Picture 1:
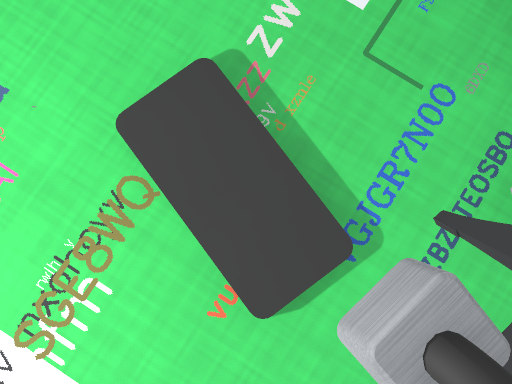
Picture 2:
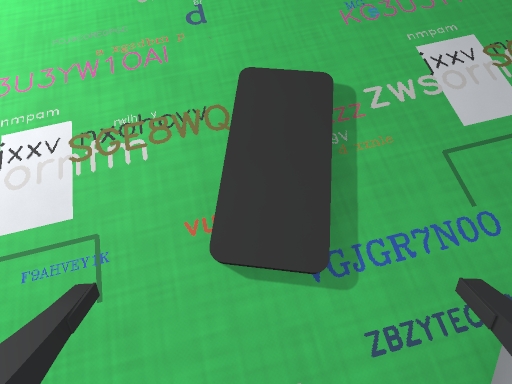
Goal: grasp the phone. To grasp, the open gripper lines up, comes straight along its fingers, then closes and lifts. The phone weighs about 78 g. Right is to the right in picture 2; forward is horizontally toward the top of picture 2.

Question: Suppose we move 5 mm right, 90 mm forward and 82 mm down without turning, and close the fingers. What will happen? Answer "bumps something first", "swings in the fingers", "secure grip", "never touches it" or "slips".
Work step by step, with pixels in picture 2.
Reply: Open fingertips: (195, 157) and (354, 153)
Their height above the table: 7 mm
Way in: clear.
The fingers overlap it by 5 mm from their tips.
Width at the pads: 73 mm
Once gripped, the pads press on it about 10° from head-on.
Weight: about 78 g
Center of mass: (277, 157)
The pads can hold that.
Answer: secure grip
